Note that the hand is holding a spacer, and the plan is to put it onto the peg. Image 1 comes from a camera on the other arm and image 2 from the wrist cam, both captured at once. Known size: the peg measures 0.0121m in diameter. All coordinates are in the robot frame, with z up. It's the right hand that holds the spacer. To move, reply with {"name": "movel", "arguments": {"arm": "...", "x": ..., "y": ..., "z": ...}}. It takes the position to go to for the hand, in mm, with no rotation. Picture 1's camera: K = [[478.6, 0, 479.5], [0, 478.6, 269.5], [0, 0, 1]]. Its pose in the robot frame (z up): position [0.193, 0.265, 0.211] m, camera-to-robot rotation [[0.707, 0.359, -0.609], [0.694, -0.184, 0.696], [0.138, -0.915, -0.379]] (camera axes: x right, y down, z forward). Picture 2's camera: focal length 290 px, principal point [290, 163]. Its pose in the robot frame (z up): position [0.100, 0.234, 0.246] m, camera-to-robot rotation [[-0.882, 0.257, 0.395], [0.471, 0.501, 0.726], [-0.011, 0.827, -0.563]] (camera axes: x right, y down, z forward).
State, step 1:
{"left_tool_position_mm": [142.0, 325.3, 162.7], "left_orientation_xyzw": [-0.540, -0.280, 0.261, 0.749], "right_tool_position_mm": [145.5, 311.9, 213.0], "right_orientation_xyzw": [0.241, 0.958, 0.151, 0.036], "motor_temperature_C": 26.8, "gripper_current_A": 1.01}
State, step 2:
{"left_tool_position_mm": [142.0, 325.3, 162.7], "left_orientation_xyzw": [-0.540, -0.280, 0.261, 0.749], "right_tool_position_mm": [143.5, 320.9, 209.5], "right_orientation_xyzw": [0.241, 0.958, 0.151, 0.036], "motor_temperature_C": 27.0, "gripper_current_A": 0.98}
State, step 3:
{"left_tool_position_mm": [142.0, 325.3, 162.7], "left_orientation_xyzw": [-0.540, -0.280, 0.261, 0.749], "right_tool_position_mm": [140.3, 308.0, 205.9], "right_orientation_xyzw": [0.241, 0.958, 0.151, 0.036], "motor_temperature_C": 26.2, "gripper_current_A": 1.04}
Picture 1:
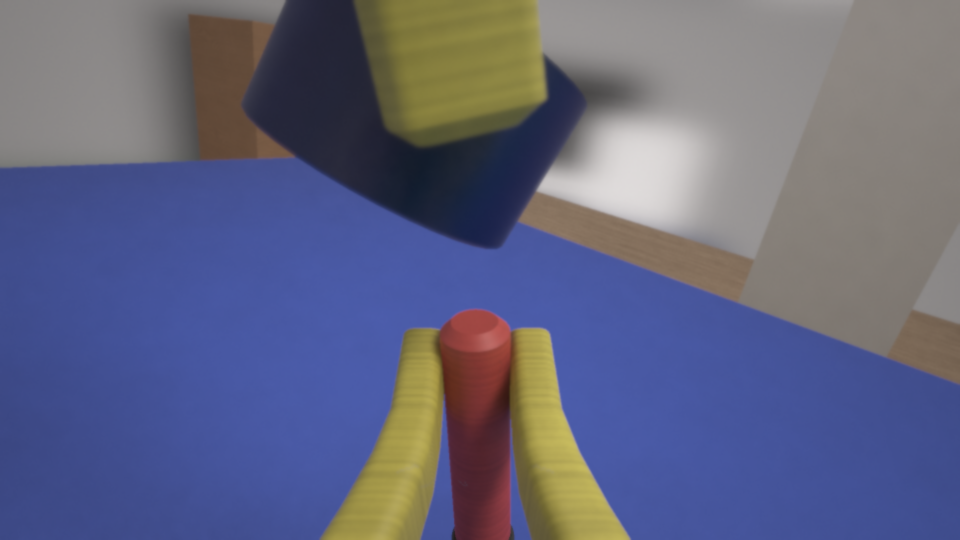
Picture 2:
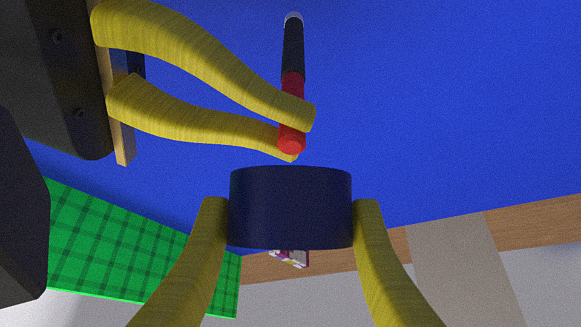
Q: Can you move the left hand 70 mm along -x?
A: {"name": "movel", "arguments": {"arm": "left", "x": 72.0, "y": 325.3, "z": 162.7}}

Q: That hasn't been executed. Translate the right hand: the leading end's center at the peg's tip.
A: {"name": "movel", "arguments": {"arm": "right", "x": 148.0, "y": 322.8, "z": 182.1}}

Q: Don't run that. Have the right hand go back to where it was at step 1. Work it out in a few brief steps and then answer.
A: Now at [140.3, 308.0, 205.9]
Move by [5.2, 3.9, 7.1]
x: 140.3 + 5.2 = 145.5
y: 308.0 + 3.9 = 311.9
z: 205.9 + 7.1 = 213.0
Final answer: {"name": "movel", "arguments": {"arm": "right", "x": 145.5, "y": 311.9, "z": 213.0}}
